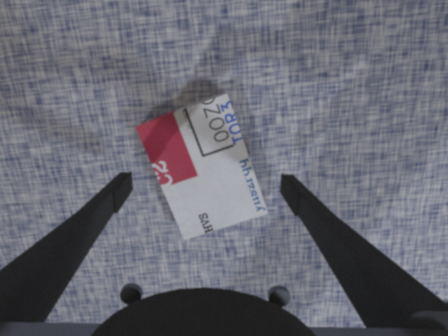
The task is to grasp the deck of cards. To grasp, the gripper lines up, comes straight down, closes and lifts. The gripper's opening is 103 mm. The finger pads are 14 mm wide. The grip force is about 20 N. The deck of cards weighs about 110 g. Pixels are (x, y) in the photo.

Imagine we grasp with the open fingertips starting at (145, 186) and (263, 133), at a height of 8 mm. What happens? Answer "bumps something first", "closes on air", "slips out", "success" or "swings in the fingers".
success
